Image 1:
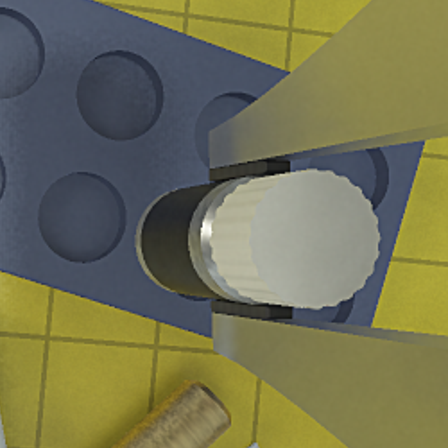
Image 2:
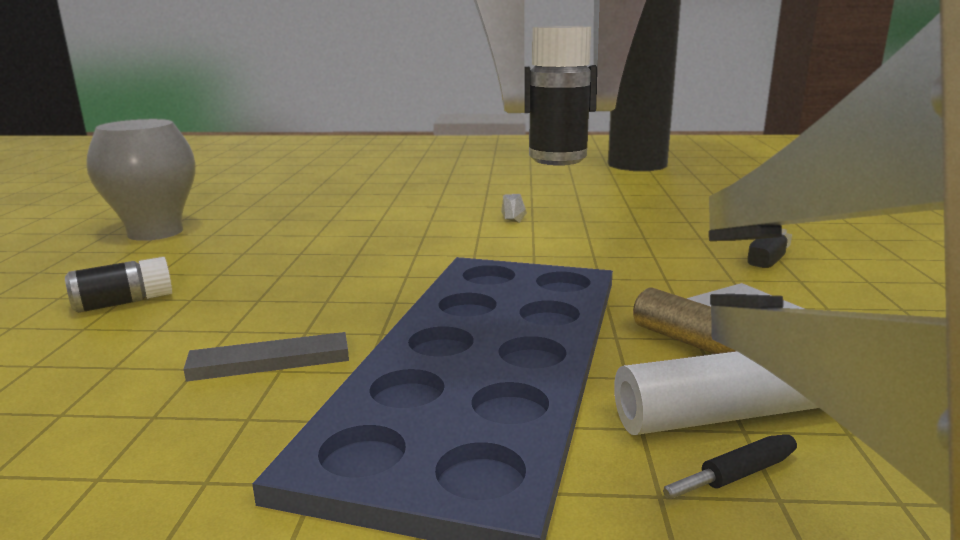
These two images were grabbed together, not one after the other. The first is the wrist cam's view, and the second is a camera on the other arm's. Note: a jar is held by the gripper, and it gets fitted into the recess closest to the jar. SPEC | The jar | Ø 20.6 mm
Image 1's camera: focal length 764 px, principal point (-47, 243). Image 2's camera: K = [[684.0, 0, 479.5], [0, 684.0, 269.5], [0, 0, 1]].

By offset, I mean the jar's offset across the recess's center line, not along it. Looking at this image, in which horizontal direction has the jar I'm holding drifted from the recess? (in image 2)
To the right.
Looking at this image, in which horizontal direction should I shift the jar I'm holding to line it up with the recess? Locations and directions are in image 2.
To the left.
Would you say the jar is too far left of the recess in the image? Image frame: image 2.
No
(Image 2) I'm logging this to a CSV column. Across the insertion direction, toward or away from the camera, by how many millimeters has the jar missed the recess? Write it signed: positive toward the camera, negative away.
1.6
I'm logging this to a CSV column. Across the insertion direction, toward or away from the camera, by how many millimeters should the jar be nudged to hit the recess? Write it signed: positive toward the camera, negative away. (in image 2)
-1.6
